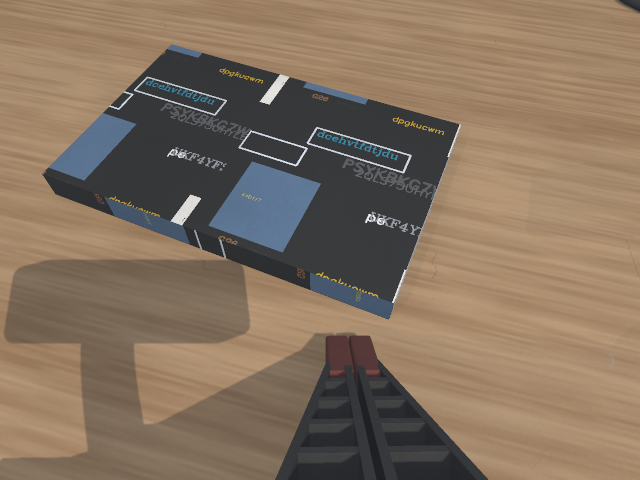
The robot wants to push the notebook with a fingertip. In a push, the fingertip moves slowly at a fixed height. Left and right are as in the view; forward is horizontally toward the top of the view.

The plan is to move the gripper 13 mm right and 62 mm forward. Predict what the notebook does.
It slides, and turns counterclockwise by about 25° (seen from above).

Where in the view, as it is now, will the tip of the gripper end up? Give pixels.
(377, 194)

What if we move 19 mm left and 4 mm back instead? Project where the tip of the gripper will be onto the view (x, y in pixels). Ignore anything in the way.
(283, 369)

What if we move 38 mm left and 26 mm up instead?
(201, 319)

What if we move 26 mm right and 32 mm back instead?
(453, 477)
